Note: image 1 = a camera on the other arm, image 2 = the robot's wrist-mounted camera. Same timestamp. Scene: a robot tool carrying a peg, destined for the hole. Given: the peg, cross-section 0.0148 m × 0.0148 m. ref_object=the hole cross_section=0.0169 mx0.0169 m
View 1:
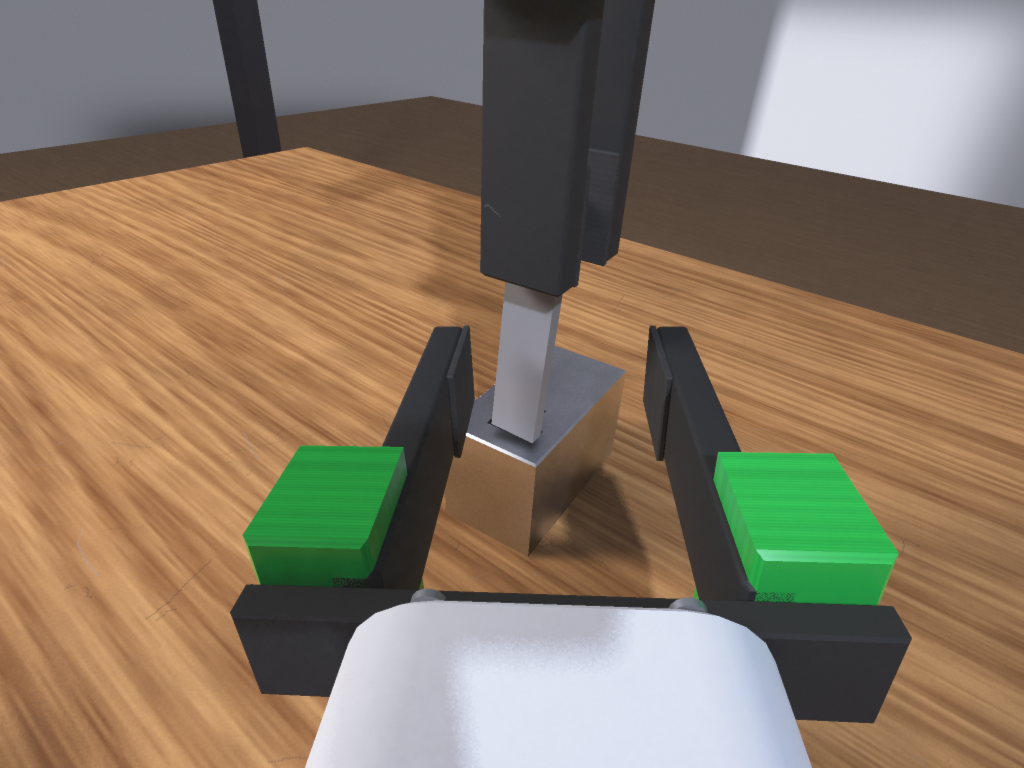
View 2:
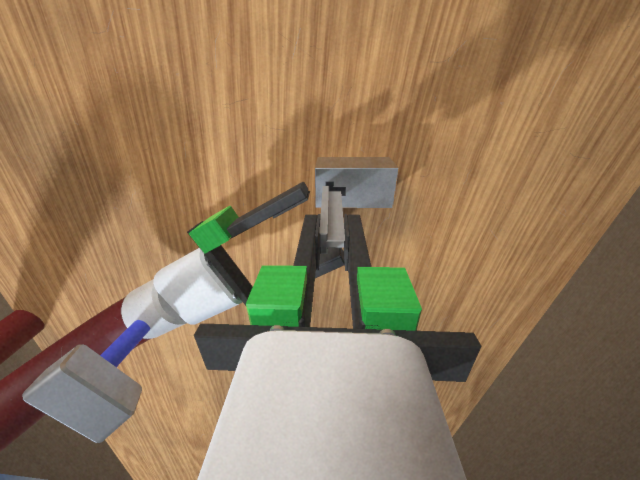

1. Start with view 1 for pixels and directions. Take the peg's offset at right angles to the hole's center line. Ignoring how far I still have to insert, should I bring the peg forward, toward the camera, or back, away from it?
I should bring it back.
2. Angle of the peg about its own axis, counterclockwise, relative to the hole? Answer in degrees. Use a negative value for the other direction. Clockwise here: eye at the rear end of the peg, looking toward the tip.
1
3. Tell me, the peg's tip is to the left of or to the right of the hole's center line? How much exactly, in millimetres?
right, 0.3 mm
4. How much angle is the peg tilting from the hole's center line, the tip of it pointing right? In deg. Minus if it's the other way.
-3
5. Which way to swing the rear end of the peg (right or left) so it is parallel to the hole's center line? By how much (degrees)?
left, 3°
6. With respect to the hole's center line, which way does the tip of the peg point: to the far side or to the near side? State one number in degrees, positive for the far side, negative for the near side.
1
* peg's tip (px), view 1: [523, 423]
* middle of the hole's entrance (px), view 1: [523, 419]
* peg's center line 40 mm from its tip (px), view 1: [539, 310]
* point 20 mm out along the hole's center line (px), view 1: [526, 366]
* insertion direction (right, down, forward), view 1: [-0.04, 0.83, 0.56]
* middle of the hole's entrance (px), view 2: [335, 191]
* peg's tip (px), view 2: [331, 194]
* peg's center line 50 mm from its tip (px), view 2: [332, 224]
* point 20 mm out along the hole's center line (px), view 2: [335, 200]
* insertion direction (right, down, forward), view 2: [0.07, -0.50, 0.87]
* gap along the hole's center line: 1.3 mm
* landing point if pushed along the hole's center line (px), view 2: [331, 193]
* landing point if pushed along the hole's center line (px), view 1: [523, 426]
